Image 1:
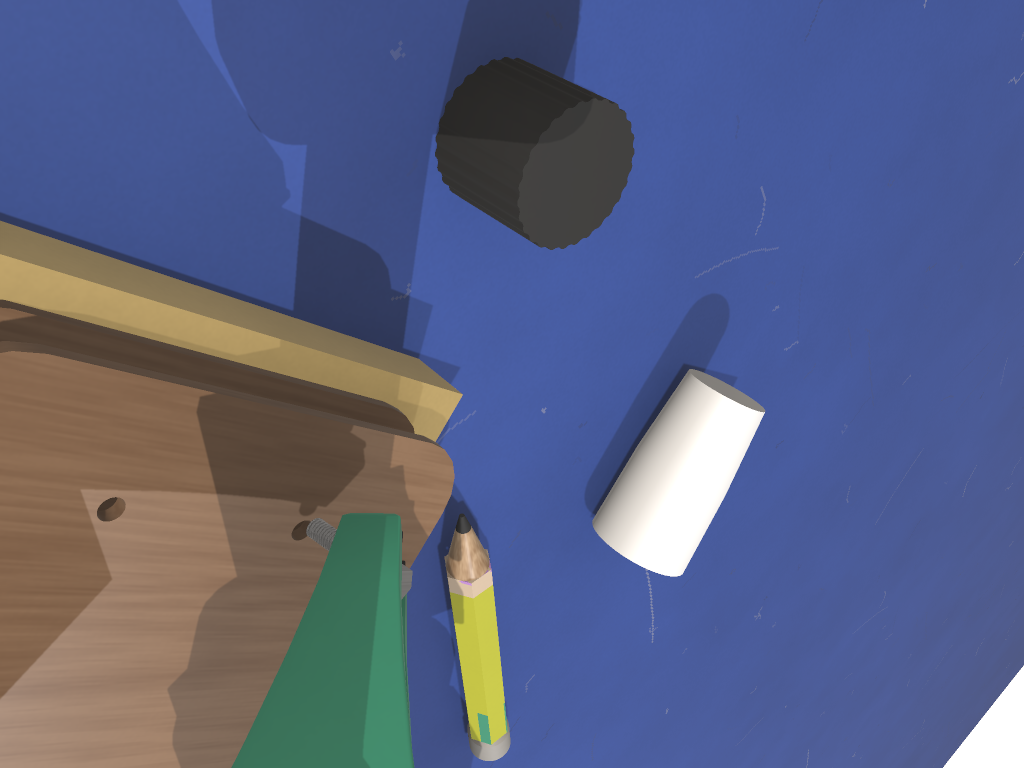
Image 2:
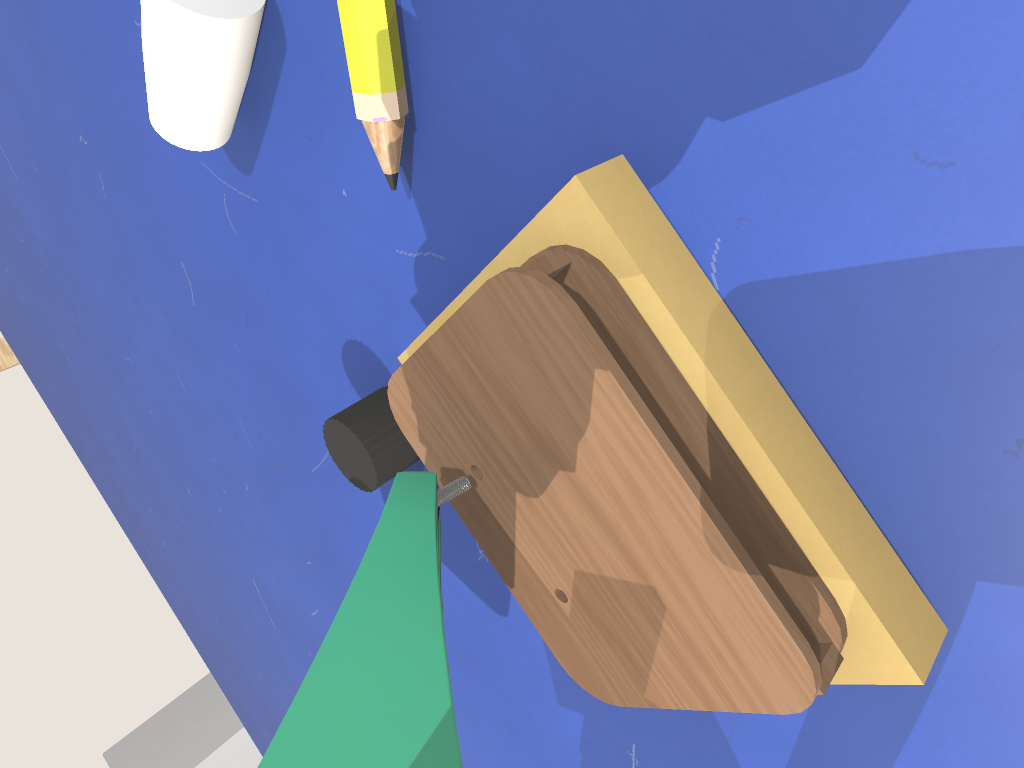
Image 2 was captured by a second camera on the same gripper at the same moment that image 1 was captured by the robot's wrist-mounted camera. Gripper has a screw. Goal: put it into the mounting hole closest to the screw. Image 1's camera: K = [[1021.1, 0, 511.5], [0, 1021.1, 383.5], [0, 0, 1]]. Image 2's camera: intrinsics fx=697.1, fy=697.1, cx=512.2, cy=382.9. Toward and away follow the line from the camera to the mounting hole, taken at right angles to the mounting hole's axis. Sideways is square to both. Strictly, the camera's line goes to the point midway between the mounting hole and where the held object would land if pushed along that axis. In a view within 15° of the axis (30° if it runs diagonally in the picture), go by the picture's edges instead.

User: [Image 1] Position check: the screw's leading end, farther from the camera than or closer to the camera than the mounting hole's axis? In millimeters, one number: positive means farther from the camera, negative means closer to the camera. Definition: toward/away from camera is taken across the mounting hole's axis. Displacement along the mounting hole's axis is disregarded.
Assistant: -1.3

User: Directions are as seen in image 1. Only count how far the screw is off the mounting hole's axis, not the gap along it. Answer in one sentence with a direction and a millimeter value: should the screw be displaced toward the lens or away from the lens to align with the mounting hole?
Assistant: It should be displaced 1.3 mm away from the lens.

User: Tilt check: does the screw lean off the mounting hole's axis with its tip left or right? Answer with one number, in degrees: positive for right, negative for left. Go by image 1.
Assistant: -9.3

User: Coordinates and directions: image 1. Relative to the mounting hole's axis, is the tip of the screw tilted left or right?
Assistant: left

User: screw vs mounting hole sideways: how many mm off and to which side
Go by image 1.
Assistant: 1.5 mm, right

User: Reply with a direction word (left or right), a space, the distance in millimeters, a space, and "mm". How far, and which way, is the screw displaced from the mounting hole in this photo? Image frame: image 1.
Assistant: right 1.5 mm
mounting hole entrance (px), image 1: (302, 530)
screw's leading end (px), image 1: (314, 527)
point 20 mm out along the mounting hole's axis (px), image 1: (386, 622)
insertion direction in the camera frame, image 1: [-0.64, -0.49, 0.59]
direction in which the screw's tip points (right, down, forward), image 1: [-0.76, -0.41, 0.50]
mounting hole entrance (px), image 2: (477, 472)
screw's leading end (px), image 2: (466, 482)
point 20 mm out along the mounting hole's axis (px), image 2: (399, 531)
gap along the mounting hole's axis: 2.0 mm
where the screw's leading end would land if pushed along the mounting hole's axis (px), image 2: (474, 476)
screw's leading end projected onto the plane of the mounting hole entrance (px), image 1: (306, 518)
